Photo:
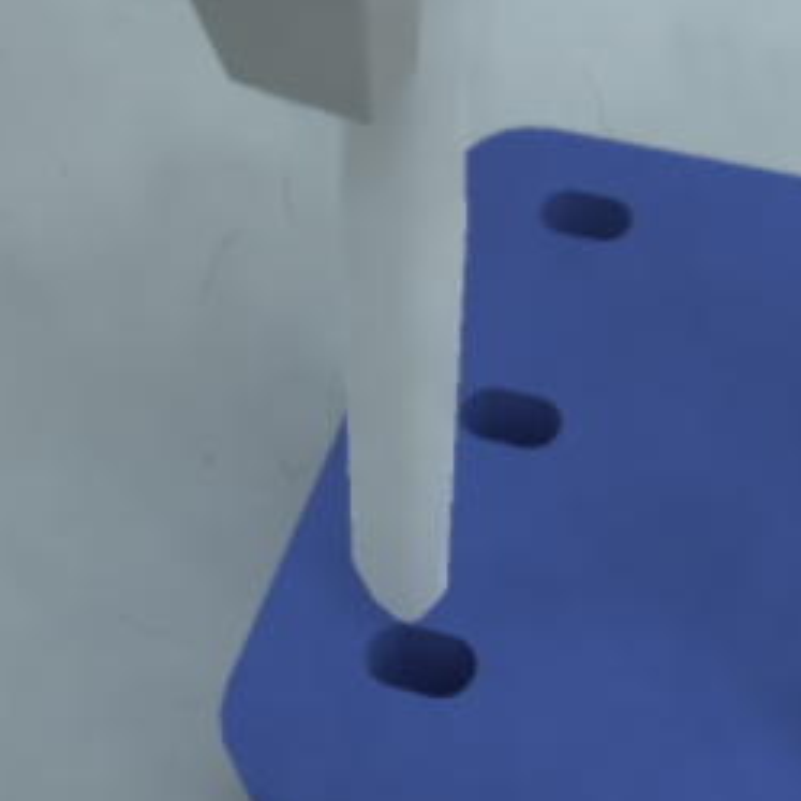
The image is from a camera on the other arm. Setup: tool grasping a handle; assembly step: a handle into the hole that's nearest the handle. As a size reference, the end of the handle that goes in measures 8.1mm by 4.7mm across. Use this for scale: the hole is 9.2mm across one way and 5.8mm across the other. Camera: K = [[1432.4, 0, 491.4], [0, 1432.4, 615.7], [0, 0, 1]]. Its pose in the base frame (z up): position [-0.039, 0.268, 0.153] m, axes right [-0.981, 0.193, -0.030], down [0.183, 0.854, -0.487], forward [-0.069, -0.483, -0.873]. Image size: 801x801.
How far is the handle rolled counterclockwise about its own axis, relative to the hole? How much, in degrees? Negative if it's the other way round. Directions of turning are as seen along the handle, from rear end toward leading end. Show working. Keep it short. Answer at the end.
Across its leading end, its midline runs from [386, 609] to [412, 588]
Matched to the hole, that would run from [393, 613] to [405, 585]
So it's rolled about 26° clockwise
Final answer: -26
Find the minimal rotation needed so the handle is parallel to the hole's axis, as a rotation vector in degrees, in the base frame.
[-4, 6, 0]
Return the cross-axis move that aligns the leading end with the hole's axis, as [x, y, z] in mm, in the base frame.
[-0.8, 2.7, 0.0]
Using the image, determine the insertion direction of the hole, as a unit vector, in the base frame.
[0.00, 0.00, -1.00]
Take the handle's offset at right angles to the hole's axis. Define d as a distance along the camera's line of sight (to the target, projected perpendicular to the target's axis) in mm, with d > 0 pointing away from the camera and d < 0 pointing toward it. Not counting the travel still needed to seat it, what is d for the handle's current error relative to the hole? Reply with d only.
2.7
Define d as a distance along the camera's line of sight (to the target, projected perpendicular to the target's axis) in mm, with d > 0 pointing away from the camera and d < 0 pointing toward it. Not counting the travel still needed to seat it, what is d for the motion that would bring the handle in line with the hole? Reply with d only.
-2.7
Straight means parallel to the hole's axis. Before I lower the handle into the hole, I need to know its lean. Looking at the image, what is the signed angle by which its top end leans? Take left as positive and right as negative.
-6°
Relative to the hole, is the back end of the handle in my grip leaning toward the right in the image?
Yes
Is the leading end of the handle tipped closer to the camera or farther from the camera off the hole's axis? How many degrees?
5° closer
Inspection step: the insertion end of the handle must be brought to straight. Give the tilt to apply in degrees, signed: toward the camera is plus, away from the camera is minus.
-5°
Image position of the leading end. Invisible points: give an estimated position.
[399, 599]
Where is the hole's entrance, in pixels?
[420, 660]
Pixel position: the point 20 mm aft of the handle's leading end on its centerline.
[400, 424]
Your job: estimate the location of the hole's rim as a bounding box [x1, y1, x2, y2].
[365, 623, 476, 698]
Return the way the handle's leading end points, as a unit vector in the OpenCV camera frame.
[-0.06, 0.57, 0.82]
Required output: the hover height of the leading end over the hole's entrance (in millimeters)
5.6
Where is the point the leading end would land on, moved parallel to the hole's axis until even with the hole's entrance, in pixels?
[405, 633]
